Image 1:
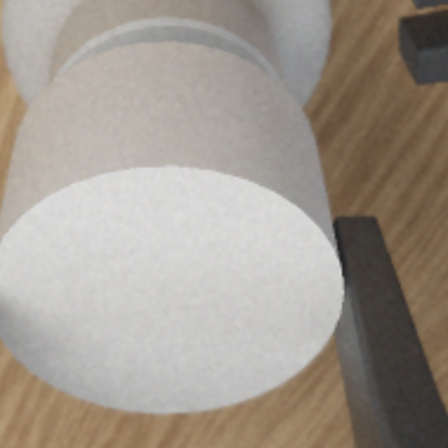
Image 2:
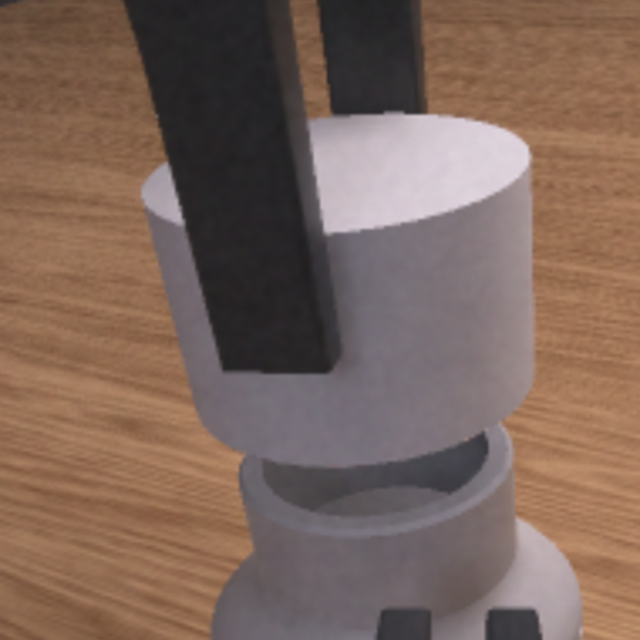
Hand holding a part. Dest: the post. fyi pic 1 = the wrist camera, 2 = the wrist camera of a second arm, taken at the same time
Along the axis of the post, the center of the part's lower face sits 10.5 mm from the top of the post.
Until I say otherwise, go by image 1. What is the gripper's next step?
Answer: It's lined up and straight, so push it straight on.
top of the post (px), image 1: [166, 133]
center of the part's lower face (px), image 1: [165, 176]
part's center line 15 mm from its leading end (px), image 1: [165, 246]
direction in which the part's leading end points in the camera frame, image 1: [0.00, -0.71, 0.70]
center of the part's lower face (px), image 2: [365, 381]
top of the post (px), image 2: [375, 453]
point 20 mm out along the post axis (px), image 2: [355, 311]
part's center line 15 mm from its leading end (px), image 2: [349, 265]
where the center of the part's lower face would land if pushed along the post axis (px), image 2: [374, 452]
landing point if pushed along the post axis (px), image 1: [164, 134]
